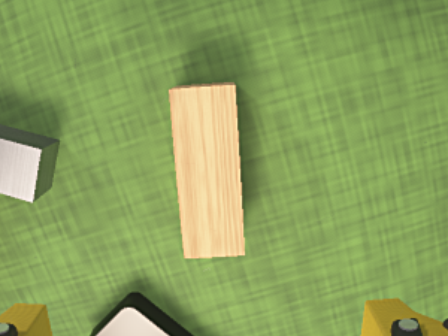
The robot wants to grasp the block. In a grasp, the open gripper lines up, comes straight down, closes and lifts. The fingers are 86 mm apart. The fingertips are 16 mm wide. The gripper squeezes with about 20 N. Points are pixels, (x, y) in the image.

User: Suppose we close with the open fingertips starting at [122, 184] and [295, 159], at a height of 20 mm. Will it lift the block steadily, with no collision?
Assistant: Yes
